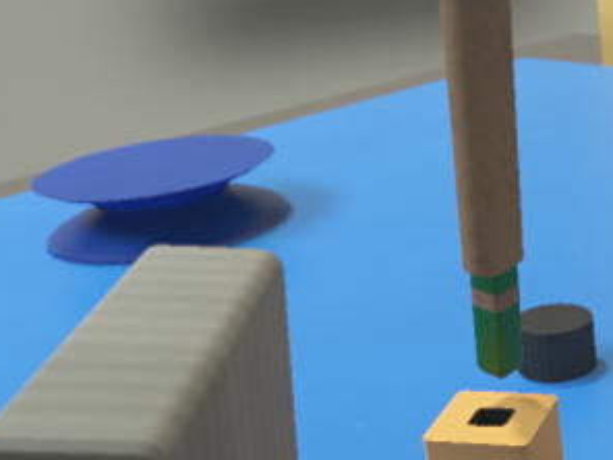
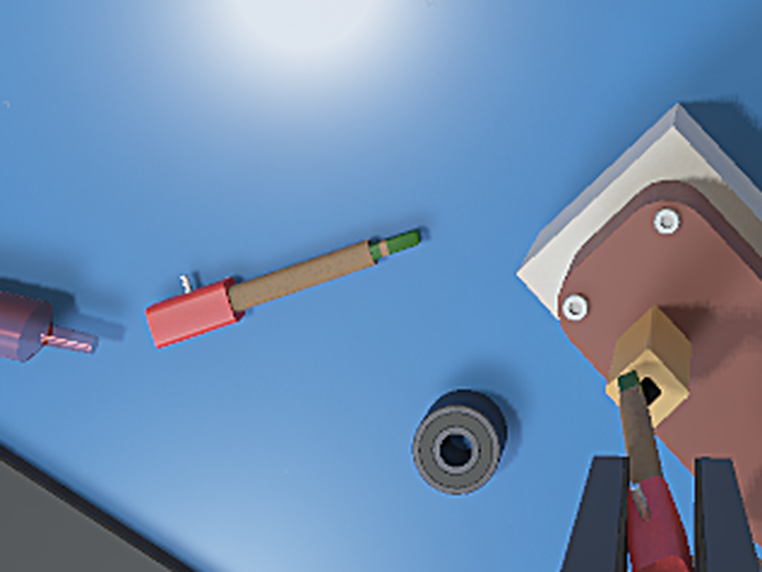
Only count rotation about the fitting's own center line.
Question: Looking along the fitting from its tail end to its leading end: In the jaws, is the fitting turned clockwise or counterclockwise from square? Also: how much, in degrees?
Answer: 21.6 deg counterclockwise
